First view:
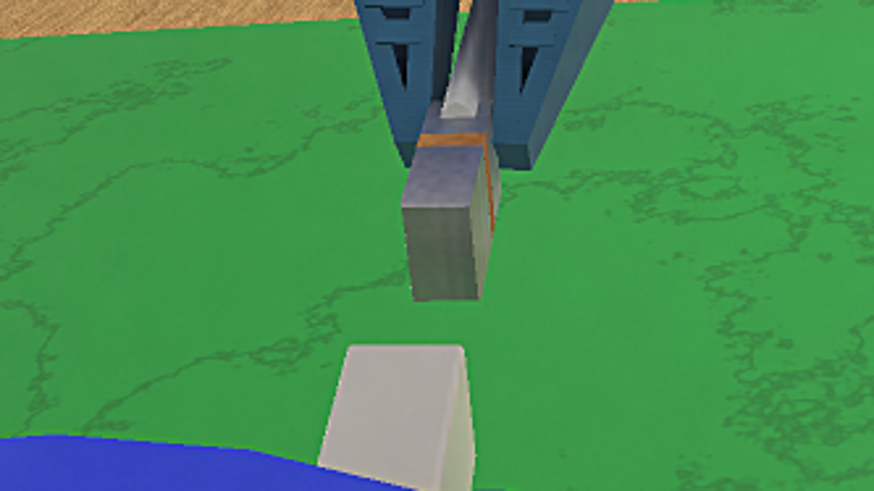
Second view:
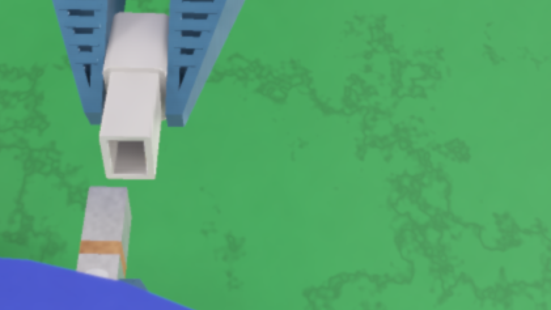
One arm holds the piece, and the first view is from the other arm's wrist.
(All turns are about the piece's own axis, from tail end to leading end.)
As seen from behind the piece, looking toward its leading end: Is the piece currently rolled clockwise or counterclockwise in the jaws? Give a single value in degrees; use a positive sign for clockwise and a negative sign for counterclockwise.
3
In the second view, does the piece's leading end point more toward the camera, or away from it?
Away
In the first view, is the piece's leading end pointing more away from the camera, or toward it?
Toward
